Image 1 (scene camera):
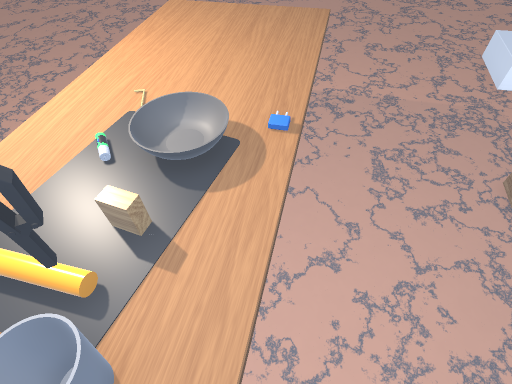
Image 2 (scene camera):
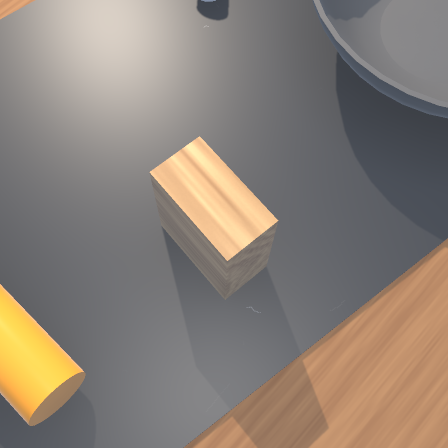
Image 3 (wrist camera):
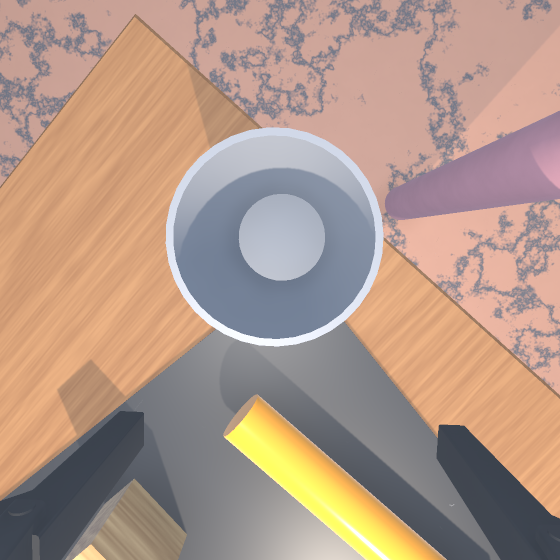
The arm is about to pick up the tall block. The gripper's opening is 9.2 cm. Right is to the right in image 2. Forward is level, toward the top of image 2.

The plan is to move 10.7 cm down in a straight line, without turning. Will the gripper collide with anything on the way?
No.
